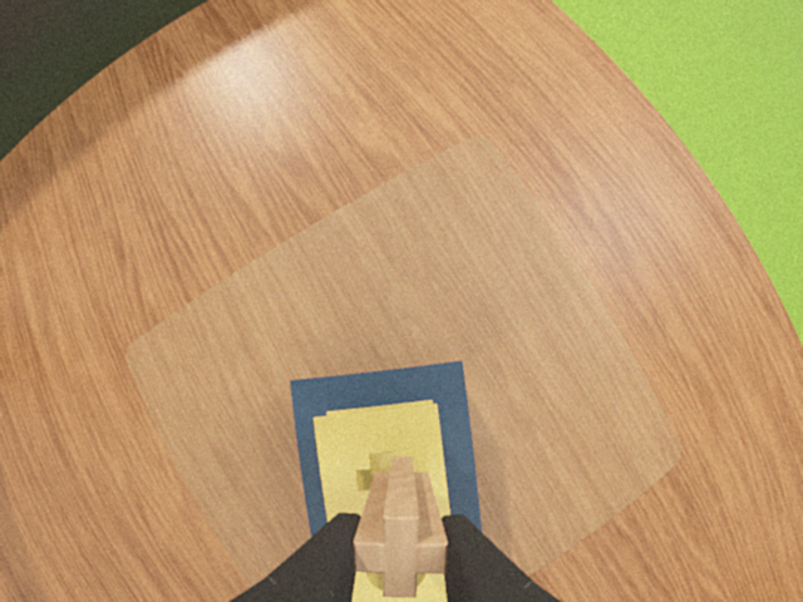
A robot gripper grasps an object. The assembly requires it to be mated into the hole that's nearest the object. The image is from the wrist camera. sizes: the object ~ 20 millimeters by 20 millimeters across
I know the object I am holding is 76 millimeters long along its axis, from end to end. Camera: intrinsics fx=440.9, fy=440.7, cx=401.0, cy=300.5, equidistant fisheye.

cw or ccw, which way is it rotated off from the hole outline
cw

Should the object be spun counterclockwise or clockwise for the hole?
Counterclockwise

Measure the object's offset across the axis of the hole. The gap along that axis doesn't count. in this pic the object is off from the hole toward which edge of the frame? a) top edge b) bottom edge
a

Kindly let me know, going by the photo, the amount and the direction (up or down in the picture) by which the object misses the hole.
Up, 1.5 mm

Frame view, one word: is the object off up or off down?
up

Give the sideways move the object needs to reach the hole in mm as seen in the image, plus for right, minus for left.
-7.5 mm

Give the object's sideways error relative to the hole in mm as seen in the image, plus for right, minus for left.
+7.5 mm
